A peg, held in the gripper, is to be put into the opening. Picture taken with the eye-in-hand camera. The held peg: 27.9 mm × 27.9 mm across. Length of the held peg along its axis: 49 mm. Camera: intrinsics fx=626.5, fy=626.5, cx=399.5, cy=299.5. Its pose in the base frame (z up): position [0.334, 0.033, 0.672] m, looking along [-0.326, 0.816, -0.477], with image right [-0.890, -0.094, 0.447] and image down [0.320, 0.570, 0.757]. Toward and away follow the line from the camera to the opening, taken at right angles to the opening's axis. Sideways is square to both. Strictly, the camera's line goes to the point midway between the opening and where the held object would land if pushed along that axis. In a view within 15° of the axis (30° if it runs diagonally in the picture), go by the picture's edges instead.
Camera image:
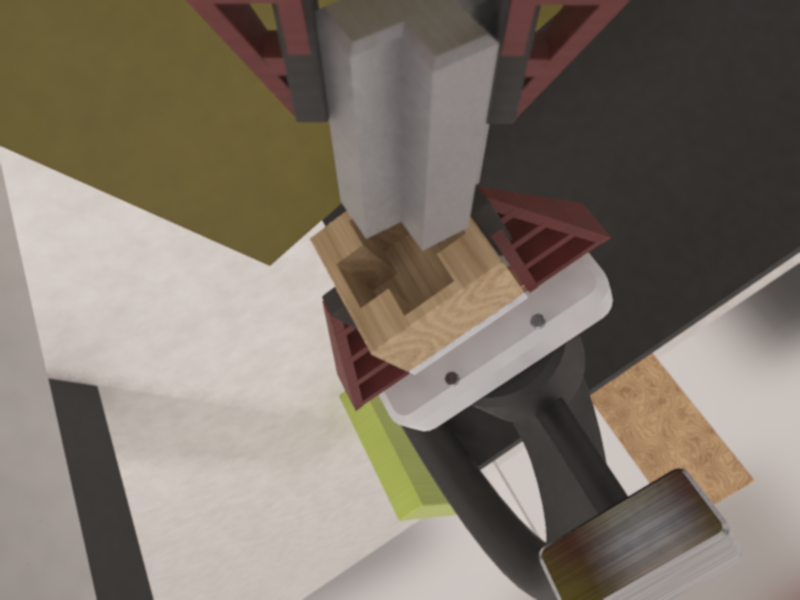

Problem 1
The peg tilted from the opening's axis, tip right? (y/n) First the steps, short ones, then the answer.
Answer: Tip at (410, 195)
30 mm back along its center line: (412, 89)
If it were straight, that would be at (347, 122)
The difference has a component of 69.9 px right
At about 5.84 px/mm, that's 69.9 / 5.84 = 12.0 mm
Its back end leans asin(12.0 / 30) = 24° that way, so its tip points left
Answer: No
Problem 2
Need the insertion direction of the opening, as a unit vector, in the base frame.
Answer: [-0.54, 0.84, -0.05]
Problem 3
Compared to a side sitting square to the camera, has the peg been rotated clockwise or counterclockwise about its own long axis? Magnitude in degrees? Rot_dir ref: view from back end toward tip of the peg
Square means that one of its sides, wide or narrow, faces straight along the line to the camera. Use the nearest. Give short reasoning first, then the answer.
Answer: Across its tip, its midline runs from (358, 220) to (459, 171)
Square to the camera, that would run from (351, 194) to (469, 196)
So it's rolled about 32° counterclockwise
Answer: Counterclockwise, 32°
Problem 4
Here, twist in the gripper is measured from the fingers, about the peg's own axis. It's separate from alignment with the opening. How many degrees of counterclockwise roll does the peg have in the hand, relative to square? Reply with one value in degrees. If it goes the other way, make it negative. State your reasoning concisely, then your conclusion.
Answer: Across its tip, its midline runs from (358, 220) to (459, 171)
Square in the fingers, that would run from (351, 195) to (469, 195)
So it's rolled about 31° counterclockwise
Answer: +31
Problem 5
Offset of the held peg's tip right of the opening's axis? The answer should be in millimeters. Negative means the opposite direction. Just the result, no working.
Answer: +10.5
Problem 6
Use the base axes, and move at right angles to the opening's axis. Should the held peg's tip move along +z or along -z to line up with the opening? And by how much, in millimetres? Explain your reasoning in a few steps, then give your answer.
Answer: Move right ≈ -10.5 mm, along [-0.83, -0.54, -0.16]
Move farther from the camera ≈ 2.7 mm, along [0.16, 0.05, -0.99]
z: -10.5 × -0.16 + 2.7 × -0.99 = -1.0 mm
Answer: -z, 1.0 mm
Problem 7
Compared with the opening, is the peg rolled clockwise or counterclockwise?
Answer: Counterclockwise
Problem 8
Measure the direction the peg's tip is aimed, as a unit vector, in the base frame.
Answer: [-0.14, 0.99, -0.07]
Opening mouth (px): (398, 249)
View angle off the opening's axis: 31°
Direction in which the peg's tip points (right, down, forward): [0.00, 0.46, 0.89]
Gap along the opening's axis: 17.4 mm
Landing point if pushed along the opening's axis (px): (436, 225)
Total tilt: 24°
